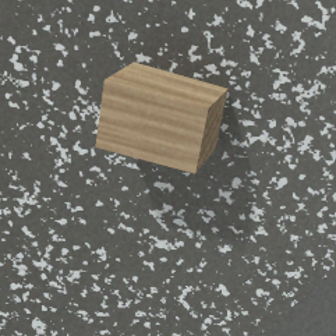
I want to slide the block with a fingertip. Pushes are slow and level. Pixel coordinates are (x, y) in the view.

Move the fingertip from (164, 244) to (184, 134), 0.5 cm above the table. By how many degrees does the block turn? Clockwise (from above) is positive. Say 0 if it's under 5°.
-17
